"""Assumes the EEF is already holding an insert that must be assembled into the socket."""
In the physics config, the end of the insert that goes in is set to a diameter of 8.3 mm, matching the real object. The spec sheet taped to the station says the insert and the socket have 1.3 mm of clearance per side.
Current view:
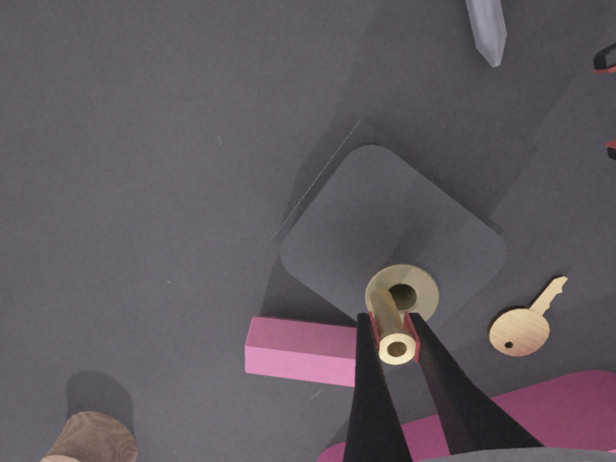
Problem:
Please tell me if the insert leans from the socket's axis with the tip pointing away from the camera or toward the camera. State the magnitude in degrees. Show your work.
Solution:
Tip at [380, 298]
20 mm back along its center line: [392, 336]
If it were straight, that would be at [386, 332]
The difference has a component of 5.8 px away from the camera
At about 2.9 px/mm, that's 5.8 / 2.9 = 2.0 mm
Its tail end leans asin(2.0 / 20) = 6° that way, so its tip points toward the camera
Answer: toward, 6°
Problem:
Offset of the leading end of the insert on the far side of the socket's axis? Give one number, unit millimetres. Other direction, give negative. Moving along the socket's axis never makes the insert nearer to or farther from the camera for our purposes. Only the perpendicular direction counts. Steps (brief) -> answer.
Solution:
Tip at [380, 298], socket at [401, 298]
Gap along the axis ≈ 2.3 mm
Pushed straight in, it lands at [379, 295]
Its miss has a component of 6.9 px toward the camera
Scale that way ≈ 2.48 px/mm
Offset = 6.9 / 2.48 = 2.8 mm
Answer: -2.8
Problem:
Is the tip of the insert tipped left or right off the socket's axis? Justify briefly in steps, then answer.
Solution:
Tip at [380, 298]
20 mm back along its center line: [392, 336]
If it were straight, that would be at [386, 332]
The difference has a component of 5.0 px right
At about 3.39 px/mm, that's 5.0 / 3.39 = 1.5 mm
Its tail end leans asin(1.5 / 20) = 4° that way, so its tip points left
Answer: left
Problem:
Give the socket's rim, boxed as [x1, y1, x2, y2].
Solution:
[386, 284, 417, 311]
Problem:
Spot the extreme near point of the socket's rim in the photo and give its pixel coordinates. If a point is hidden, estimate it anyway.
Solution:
[398, 285]
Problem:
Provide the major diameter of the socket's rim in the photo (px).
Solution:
31 px
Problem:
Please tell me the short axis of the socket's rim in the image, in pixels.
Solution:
27 px
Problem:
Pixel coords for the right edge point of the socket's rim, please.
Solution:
[417, 295]
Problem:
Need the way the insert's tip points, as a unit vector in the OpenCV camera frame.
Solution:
[0.02, -0.38, 0.93]
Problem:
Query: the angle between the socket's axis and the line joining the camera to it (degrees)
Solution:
30°
